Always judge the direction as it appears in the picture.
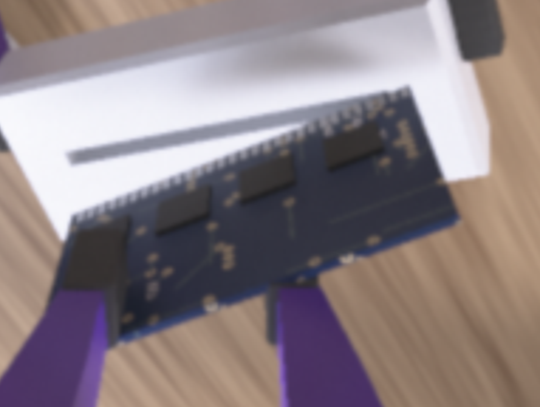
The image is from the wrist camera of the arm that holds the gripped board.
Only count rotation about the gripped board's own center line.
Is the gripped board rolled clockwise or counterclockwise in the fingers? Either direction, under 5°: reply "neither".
Counterclockwise
